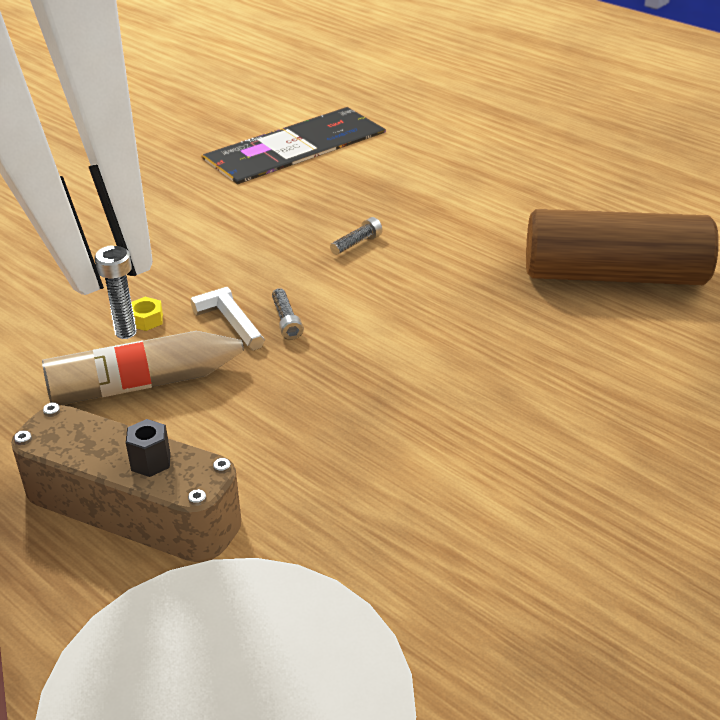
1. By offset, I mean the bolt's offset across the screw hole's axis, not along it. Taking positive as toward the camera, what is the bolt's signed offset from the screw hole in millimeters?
-0.7 mm
